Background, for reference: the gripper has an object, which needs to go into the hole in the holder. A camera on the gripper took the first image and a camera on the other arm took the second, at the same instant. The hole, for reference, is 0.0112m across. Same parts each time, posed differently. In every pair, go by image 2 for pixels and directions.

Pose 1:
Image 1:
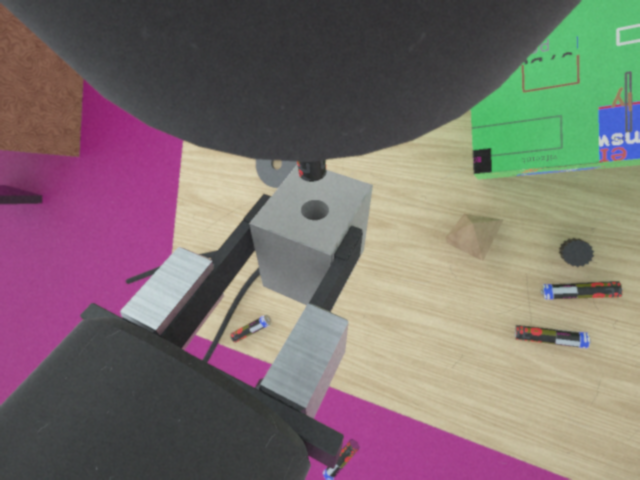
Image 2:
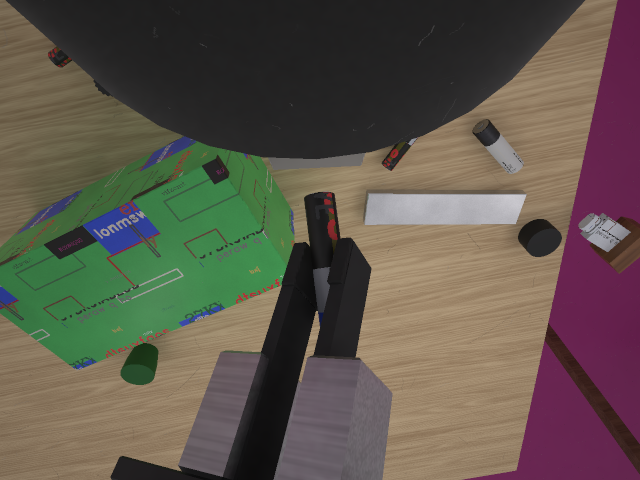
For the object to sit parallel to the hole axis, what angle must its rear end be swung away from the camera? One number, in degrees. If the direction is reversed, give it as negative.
0
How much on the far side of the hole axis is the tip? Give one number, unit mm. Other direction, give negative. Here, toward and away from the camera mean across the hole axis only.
3
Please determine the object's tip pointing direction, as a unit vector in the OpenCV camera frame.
[-0.13, -0.99, 0.11]

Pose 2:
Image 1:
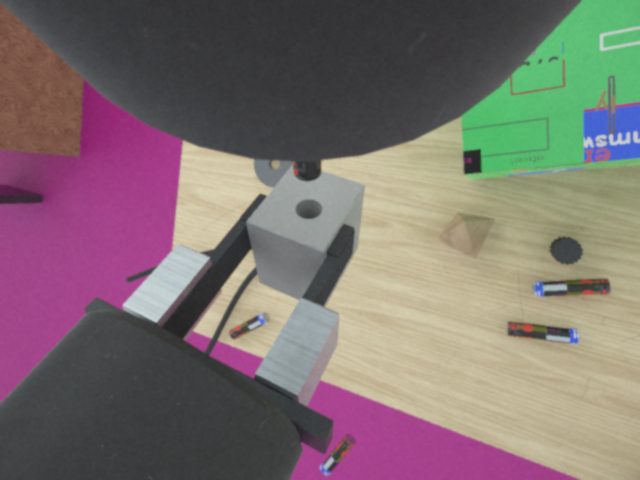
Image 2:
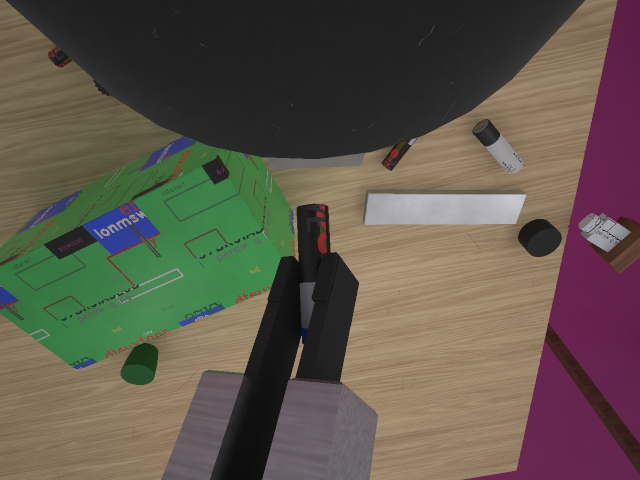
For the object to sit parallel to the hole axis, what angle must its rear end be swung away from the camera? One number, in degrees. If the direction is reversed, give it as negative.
0
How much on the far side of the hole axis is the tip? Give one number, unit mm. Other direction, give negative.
0
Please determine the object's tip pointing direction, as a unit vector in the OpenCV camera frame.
[-0.05, -0.99, 0.10]

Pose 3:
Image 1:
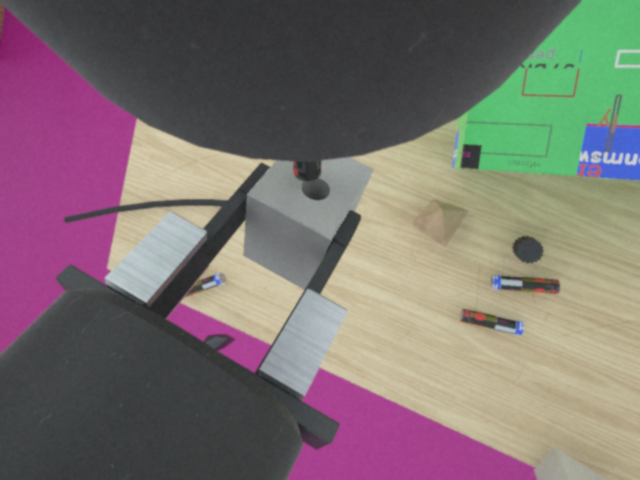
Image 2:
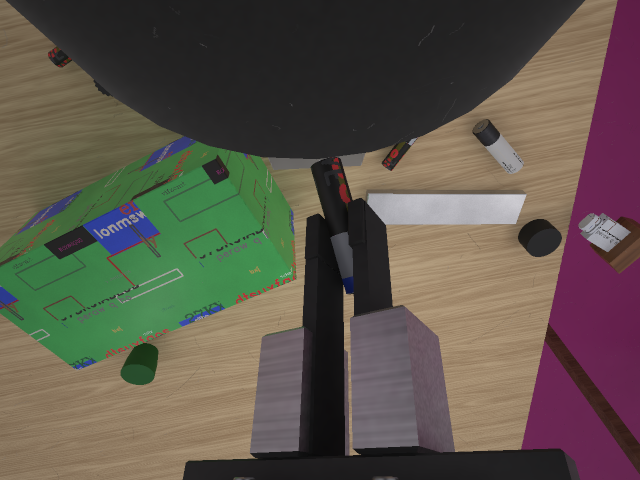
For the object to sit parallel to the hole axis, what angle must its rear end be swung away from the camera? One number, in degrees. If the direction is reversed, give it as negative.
-1
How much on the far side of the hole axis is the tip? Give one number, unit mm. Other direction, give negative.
1
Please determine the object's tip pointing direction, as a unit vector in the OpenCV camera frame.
[-0.27, -0.96, 0.09]

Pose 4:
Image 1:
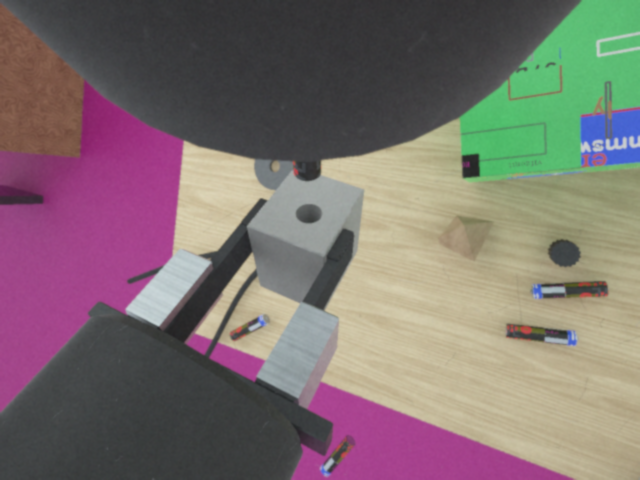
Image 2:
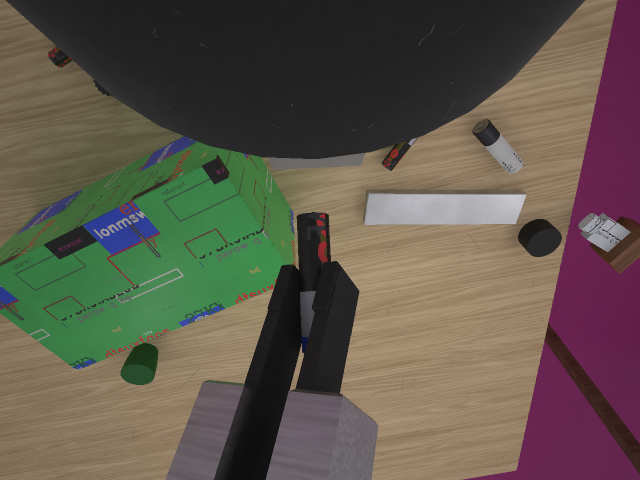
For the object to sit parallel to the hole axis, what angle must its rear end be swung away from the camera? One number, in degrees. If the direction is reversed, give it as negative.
0
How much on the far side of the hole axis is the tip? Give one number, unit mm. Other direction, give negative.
0
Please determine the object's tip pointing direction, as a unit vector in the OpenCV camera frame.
[-0.05, -0.99, 0.10]

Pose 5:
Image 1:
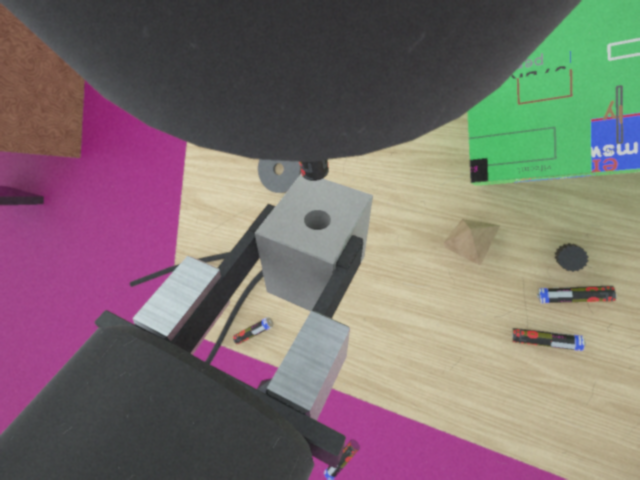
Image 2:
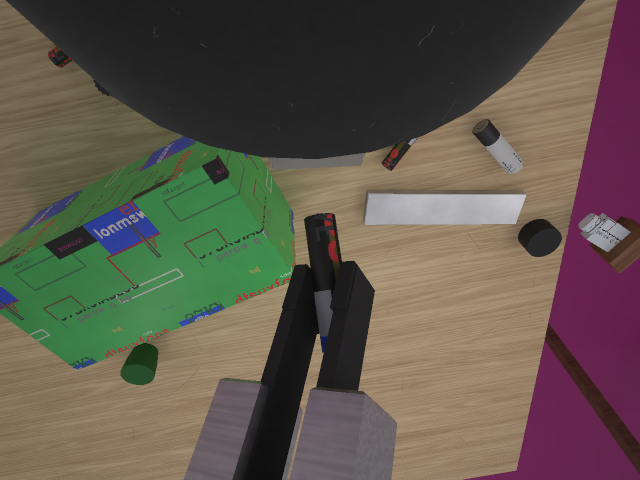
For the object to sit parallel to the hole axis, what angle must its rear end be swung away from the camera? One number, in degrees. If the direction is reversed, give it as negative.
3
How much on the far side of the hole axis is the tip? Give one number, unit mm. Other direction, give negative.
3
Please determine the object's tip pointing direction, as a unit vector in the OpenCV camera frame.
[-0.14, -0.98, 0.15]
